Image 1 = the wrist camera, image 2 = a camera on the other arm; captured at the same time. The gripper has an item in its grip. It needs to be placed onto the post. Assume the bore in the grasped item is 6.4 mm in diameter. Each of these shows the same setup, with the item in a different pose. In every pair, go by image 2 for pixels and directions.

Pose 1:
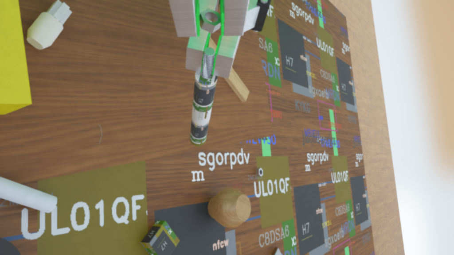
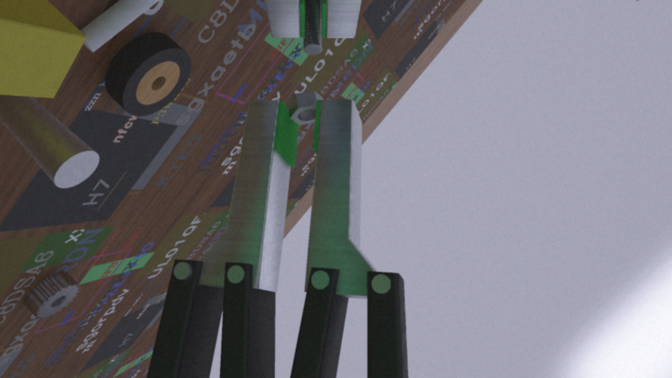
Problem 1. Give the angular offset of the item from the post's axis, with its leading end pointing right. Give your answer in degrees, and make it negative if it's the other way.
-10
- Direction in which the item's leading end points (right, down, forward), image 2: [-0.21, -0.90, 0.37]
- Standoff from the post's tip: 18.1 mm

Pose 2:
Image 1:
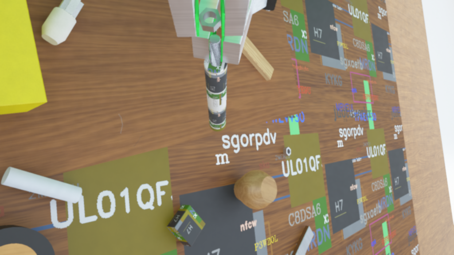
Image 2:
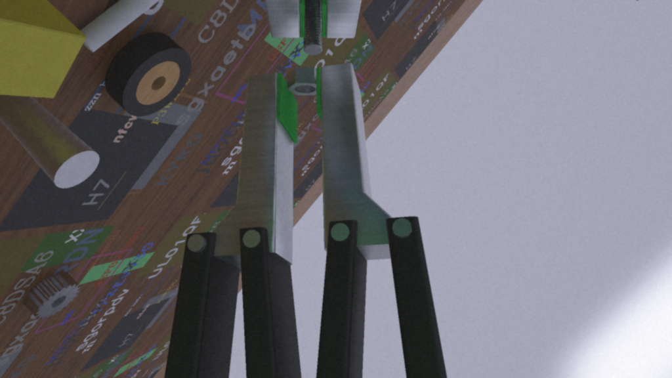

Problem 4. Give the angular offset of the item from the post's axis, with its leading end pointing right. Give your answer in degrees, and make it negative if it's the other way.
0
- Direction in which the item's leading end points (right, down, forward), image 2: [-0.01, -0.98, 0.18]
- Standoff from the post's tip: 9.3 mm

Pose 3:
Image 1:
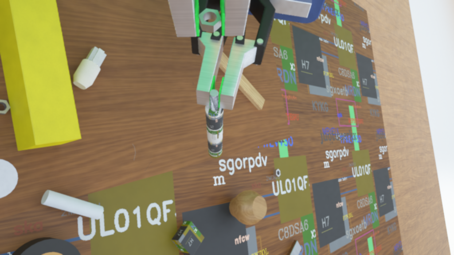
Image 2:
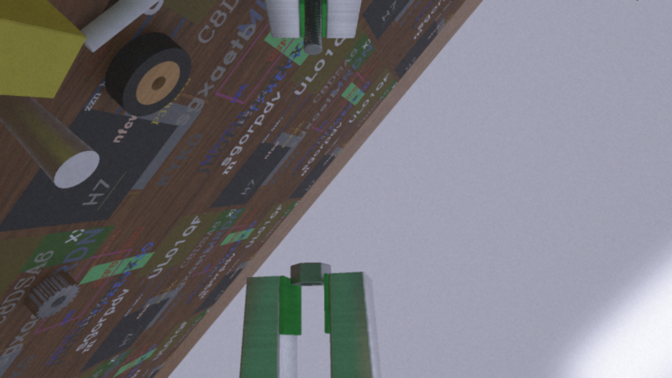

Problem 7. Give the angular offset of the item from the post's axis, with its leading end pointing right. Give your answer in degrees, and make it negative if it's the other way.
0
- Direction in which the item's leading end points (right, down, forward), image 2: [-0.02, -0.96, 0.29]
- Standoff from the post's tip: 66.9 mm

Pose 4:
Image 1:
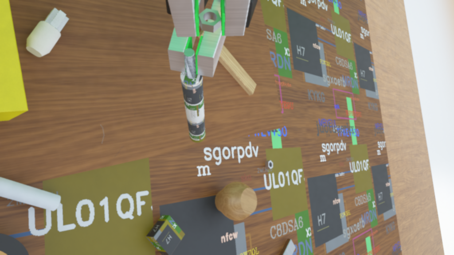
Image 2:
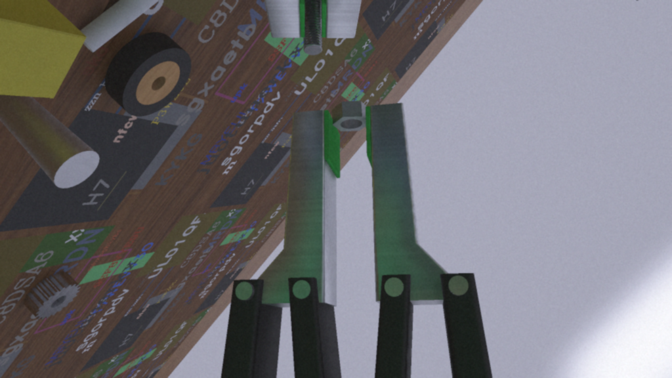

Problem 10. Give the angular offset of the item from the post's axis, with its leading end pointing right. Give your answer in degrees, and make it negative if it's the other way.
-2
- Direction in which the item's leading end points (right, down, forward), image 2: [-0.05, -0.95, 0.31]
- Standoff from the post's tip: 21.5 mm

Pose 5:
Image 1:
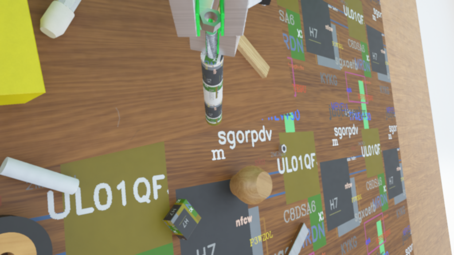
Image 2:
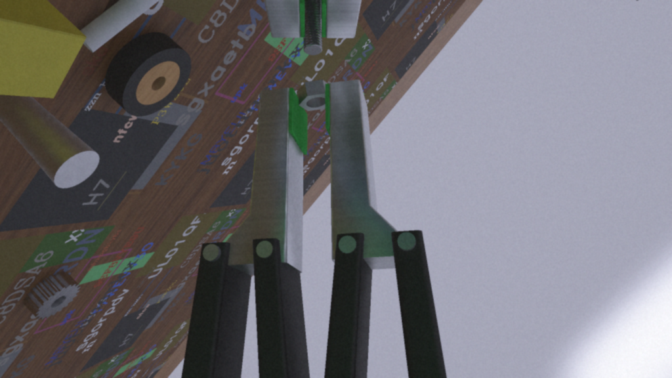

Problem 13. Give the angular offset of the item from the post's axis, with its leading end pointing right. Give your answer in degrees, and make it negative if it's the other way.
-9
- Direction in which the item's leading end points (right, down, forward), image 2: [-0.19, -0.93, 0.31]
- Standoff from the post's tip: 10.8 mm

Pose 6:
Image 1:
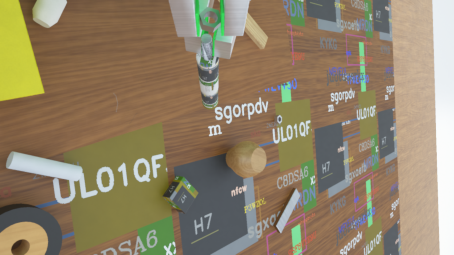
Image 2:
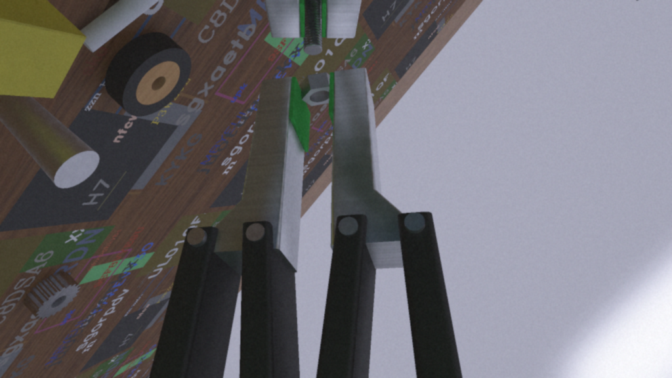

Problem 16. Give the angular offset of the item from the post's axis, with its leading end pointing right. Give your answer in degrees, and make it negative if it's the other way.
-10
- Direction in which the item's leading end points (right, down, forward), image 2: [-0.20, -0.92, 0.32]
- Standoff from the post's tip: 12.4 mm
